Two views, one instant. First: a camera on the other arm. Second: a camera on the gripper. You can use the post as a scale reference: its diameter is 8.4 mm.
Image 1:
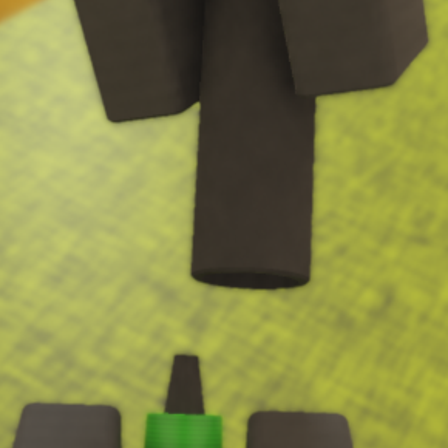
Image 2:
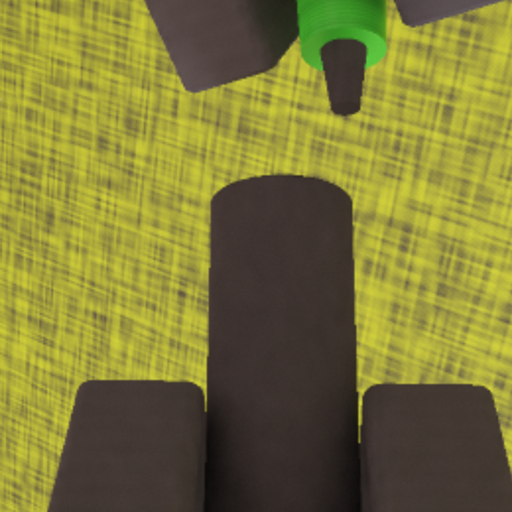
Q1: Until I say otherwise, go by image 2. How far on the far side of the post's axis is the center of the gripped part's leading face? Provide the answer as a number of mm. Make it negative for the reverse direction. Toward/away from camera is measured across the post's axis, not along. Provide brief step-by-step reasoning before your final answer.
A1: Image 2: leading end at (281, 201), post at (345, 108)
Image 1: leading end at (249, 281), post at (186, 354)
Let g be the gap along the axis, d the offset away from image 2's camera, and s the offset to the right in image 2
s ≈ -5.7 mm
In image 2 it looks 7.6 mm out along the axis: 0.87 g + 0.48 d + 0.02 s = 7.6
In image 1 it looks 7.5 mm out along the axis: 1.0 g - 0.04 d - 0.02 s = 7.5
Solving: g = 7.5 mm, d = 2.5 mm
Answer: 2.5
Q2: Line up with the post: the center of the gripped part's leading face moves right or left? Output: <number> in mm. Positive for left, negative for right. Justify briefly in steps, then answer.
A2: Leading end at (281, 201), post at (345, 108)
Gap along the axis ≈ 7.5 mm
Pushed straight on, it lands at (280, 123)
Its miss has a component of 65.5 px left
Scale that way ≈ 11.56 px/mm
Offset = 65.5 / 11.56 = 5.7 mm
Answer: -5.7
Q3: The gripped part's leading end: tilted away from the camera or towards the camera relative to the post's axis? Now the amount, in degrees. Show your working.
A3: If it were straight, the gripped part would be seen about 66° from end-on
It's seen about 68° from end-on
Its tail end leans 68 - 66 = 2° away from the camera, so its leading end points towards the camera
Answer: towards, 2°
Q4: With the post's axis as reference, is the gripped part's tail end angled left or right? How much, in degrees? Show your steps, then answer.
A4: Leading end at (281, 201)
20 mm back along its center line: (282, 437)
If it were straight, that would be at (283, 435)
The difference has a component of 1.9 px left
At about 12.83 px/mm, that's 1.9 / 12.83 = 0.1 mm
Its tail end leans asin(0.1 / 20) = 0° that way
Answer: 0°
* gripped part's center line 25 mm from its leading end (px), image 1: (260, 45)
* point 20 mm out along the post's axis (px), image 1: (192, 158)
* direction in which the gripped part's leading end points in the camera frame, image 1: [-0.06, 0.98, -0.18]
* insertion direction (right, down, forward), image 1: [-0.03, 0.99, -0.14]
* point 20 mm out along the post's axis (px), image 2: (354, 333)
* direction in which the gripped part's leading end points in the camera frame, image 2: [0.01, -0.93, 0.38]
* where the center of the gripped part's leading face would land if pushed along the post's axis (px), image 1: (248, 356)
